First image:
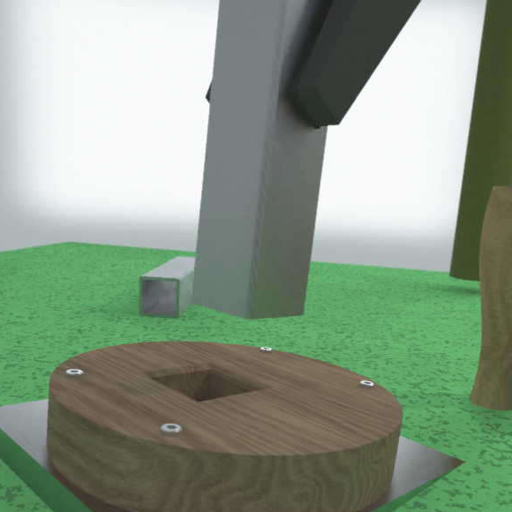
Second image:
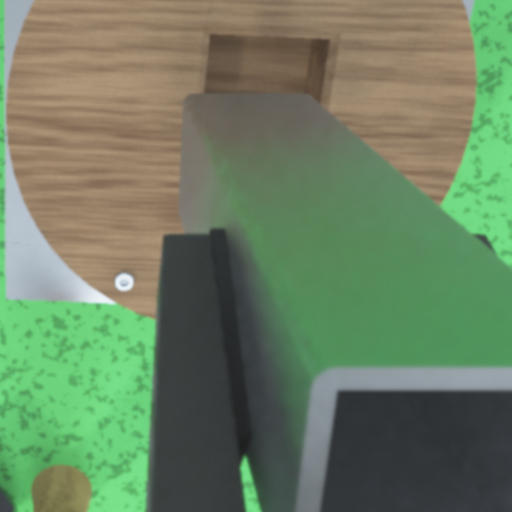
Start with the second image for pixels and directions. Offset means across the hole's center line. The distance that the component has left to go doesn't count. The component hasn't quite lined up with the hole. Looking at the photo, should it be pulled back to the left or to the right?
It should be pulled back to the right.

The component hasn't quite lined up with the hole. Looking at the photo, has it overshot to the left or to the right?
It has overshot to the left.

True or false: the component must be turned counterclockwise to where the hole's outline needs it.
False

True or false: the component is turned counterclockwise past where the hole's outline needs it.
True

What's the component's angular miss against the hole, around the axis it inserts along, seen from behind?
2.4 degrees counterclockwise

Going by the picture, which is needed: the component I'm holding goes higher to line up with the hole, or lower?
higher

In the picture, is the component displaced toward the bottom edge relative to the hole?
Yes
